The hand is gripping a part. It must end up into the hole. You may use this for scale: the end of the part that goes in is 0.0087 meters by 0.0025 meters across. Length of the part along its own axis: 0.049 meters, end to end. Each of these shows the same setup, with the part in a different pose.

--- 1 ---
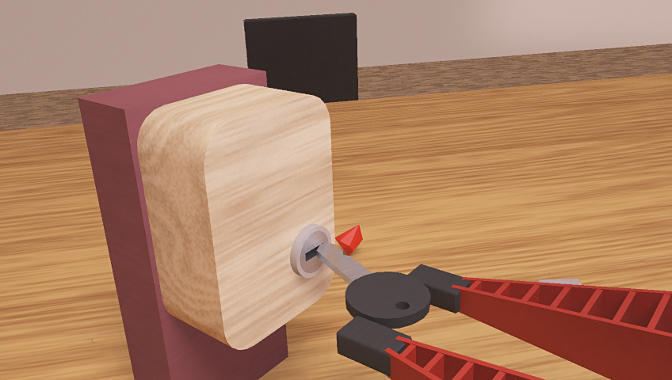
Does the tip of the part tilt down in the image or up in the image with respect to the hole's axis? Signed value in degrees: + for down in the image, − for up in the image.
-12.5
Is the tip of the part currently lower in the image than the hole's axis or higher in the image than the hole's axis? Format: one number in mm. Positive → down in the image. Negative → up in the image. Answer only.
-2.7
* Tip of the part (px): [323, 246]
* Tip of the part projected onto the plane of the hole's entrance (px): [322, 246]
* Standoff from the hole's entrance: 0.6 mm

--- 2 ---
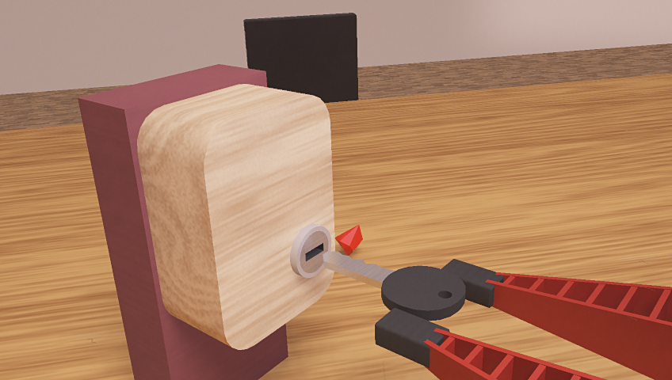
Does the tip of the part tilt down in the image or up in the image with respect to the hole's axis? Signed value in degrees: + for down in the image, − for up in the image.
0.0
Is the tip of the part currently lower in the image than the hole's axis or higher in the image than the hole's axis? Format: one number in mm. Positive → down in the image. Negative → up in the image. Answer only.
0.0
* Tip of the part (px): [325, 256]
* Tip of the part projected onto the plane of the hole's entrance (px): [314, 252]
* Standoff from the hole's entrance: 4.7 mm
